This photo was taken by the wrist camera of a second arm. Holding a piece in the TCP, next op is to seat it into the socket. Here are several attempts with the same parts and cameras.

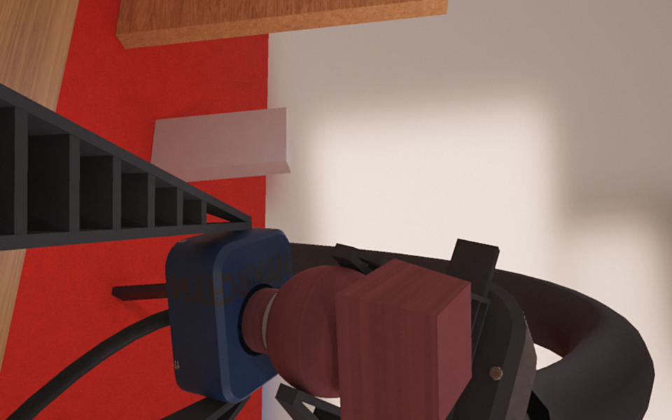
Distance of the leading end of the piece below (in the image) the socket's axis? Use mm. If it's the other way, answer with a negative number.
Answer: 0.0
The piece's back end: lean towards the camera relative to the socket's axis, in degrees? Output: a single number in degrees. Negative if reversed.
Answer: 0
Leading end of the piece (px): (260, 319)
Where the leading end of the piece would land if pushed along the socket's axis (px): (260, 319)
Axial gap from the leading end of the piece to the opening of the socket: 0.2 mm

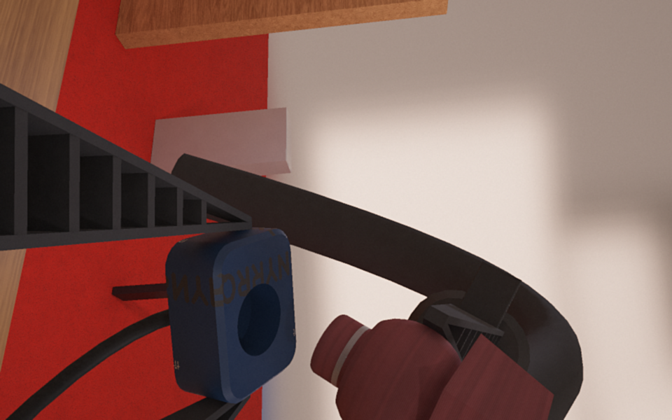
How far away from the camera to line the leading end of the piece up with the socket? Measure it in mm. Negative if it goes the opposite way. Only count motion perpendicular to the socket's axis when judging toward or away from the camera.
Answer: -5.8
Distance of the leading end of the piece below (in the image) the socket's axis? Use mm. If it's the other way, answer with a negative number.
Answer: 2.7
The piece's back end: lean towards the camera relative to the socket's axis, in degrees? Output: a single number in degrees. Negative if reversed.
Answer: -11
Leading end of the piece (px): (328, 342)
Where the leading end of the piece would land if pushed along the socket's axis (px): (271, 332)
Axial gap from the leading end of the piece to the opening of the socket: 16.8 mm

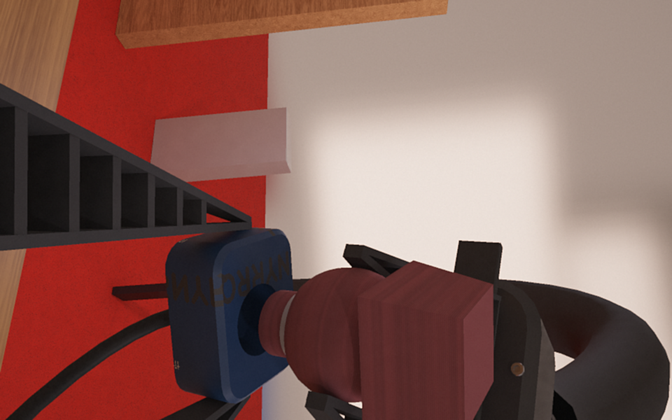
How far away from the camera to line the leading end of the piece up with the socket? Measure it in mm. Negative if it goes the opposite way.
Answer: 0.0
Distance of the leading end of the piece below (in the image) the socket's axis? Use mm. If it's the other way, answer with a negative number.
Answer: 0.0
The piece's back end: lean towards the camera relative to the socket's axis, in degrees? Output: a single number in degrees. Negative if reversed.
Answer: 0
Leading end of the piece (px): (277, 322)
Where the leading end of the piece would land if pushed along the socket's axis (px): (260, 319)
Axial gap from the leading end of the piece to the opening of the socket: 5.0 mm

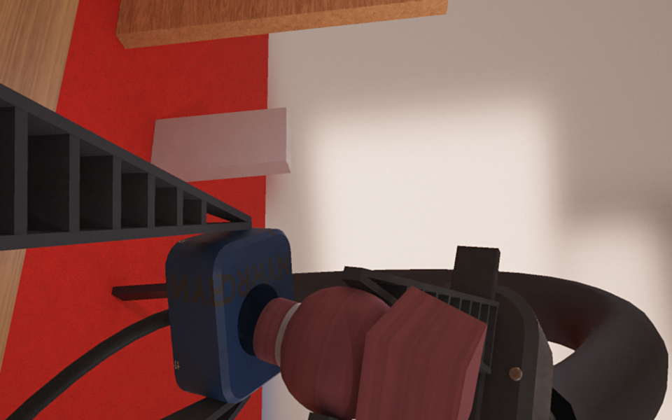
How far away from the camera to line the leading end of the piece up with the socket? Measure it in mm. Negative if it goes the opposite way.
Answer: -0.9
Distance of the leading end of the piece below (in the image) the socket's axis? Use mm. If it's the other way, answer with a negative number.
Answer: 1.6
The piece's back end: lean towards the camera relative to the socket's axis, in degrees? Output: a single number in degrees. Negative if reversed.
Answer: -8
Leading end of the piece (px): (269, 327)
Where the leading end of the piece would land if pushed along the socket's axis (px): (261, 326)
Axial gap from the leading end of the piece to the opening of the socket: 2.7 mm

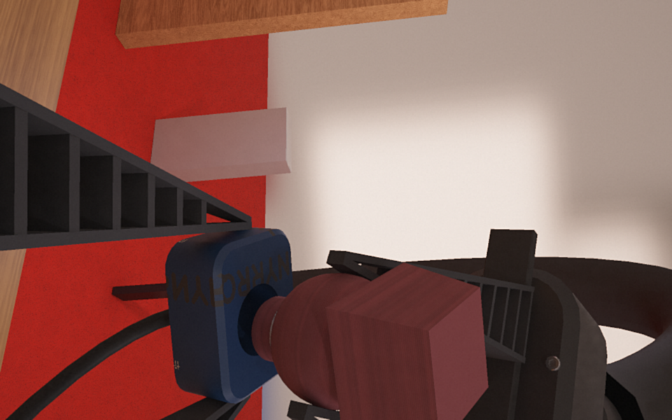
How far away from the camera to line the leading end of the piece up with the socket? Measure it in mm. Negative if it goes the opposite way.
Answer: -1.1
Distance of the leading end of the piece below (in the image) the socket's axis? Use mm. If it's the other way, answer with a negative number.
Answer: 1.5
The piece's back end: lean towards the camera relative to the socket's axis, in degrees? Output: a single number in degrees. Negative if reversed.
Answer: 8
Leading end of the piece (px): (273, 327)
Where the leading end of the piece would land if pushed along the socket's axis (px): (261, 326)
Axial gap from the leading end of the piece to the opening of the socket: 3.5 mm

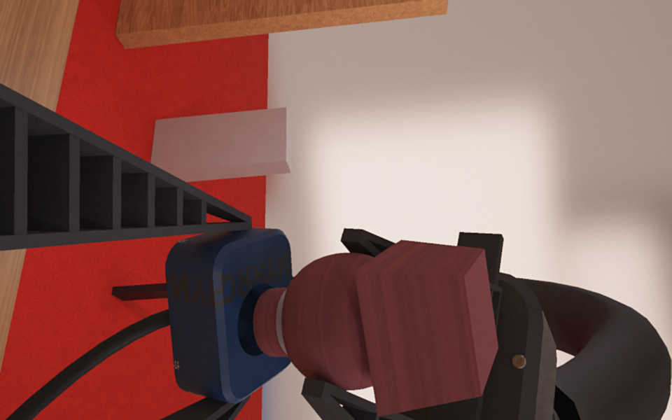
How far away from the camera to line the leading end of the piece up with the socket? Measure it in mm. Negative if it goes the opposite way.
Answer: 4.3
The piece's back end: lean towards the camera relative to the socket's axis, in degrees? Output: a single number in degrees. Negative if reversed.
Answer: -2
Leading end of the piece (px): (271, 322)
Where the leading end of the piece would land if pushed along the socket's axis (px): (249, 318)
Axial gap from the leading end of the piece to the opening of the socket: 6.2 mm

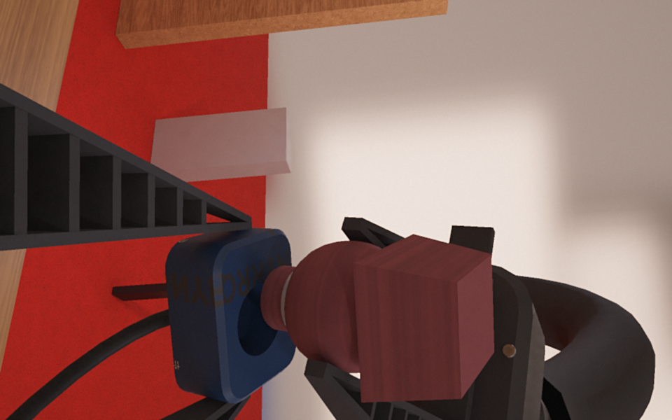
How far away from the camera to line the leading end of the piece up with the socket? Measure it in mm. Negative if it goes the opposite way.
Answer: -0.4
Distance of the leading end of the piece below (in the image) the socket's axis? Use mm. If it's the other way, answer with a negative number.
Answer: -6.0
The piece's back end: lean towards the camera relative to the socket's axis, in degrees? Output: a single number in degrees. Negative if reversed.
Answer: 2
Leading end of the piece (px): (279, 297)
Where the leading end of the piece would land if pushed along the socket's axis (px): (265, 295)
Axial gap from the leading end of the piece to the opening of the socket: 4.4 mm
